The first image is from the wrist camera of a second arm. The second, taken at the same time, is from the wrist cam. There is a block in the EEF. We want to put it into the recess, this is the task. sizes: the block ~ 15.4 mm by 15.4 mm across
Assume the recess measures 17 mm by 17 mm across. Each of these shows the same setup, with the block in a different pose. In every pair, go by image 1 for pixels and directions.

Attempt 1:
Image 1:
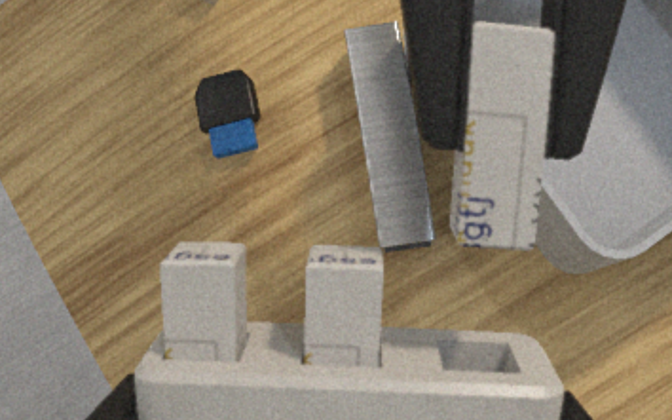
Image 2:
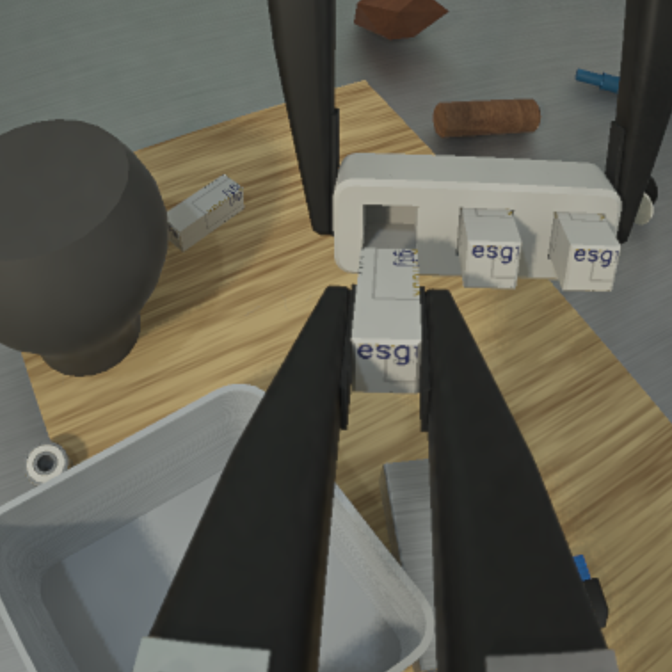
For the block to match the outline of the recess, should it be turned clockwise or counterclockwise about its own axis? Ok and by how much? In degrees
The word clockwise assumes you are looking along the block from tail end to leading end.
0 deg
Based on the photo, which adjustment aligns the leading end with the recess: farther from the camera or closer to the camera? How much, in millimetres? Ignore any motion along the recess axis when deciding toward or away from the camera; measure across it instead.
0.0 mm
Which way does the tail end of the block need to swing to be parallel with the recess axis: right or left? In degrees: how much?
0 deg
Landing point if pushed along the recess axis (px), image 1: (477, 356)
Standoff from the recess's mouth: 26.2 mm

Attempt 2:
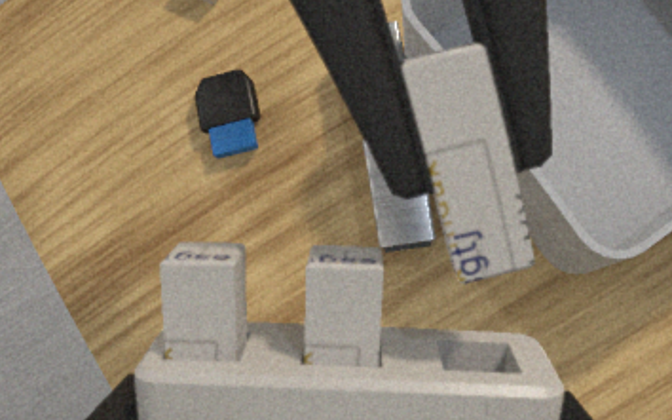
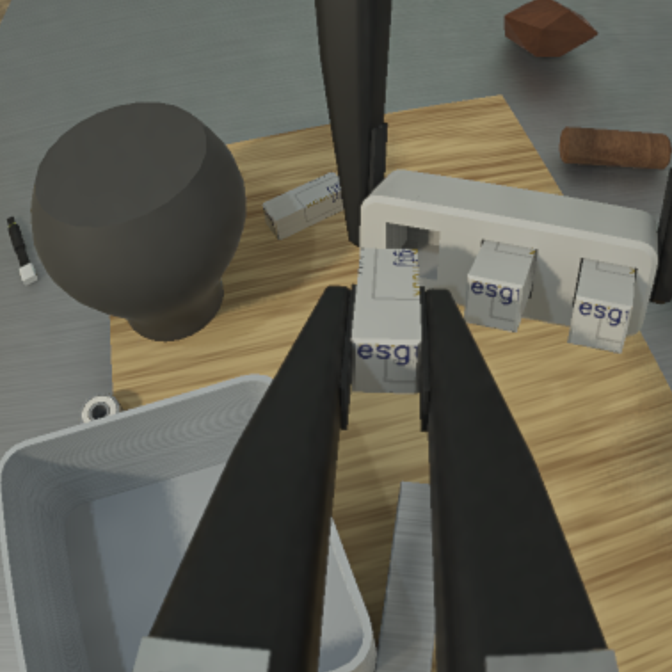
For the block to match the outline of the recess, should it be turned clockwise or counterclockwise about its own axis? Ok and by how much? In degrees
0 deg
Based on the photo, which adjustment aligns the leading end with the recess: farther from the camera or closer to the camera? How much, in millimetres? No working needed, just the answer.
4.5 mm farther
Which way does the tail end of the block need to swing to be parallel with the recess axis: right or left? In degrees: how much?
18 deg right
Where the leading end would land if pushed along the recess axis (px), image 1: (480, 364)
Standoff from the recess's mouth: 22.0 mm
